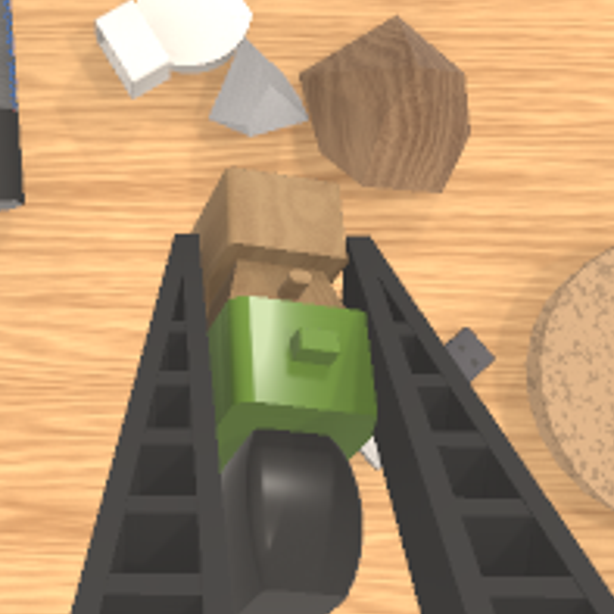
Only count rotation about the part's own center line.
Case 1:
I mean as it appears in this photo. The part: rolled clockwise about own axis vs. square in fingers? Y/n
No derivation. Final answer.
Yes

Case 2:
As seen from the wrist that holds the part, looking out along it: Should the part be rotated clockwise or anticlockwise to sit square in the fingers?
Anticlockwise

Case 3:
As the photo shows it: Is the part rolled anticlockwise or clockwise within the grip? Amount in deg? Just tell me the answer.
Clockwise, 13.9 deg
